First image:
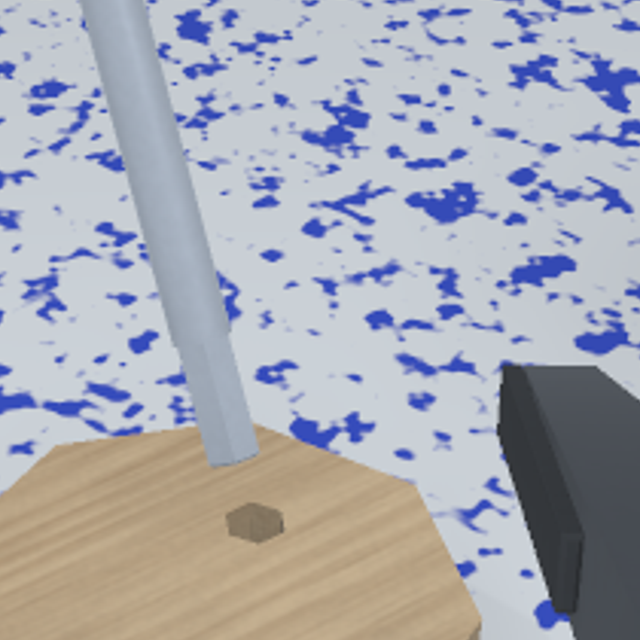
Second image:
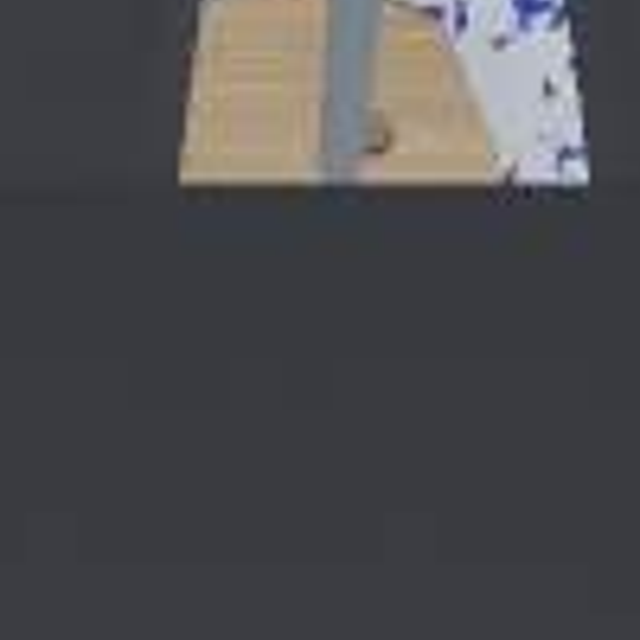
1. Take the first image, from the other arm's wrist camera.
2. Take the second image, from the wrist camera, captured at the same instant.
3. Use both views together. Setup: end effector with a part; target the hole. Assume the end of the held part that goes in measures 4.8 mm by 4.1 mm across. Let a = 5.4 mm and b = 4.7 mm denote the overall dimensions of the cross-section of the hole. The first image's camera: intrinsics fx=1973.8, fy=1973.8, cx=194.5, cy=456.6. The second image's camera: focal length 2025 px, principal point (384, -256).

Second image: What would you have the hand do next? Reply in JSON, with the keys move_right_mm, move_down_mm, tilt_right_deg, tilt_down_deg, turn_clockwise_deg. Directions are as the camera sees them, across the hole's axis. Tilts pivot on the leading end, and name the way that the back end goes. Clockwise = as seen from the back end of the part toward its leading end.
{"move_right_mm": 3.4, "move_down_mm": -1.4, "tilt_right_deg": -2, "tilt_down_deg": 31, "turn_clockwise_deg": 0}
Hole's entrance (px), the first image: (255, 522)
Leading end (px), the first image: (234, 459)
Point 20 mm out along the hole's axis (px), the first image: (262, 327)
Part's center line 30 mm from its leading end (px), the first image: (135, 89)
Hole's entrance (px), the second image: (372, 135)
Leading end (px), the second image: (339, 166)
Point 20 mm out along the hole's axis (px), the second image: (373, 174)
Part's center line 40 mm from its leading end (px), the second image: (354, 12)
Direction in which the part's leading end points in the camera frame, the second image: [-0.05, 0.51, 0.86]
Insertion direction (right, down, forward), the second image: [-0.01, 0.00, 1.00]
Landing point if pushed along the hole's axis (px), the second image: (340, 148)
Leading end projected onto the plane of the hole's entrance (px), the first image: (232, 547)
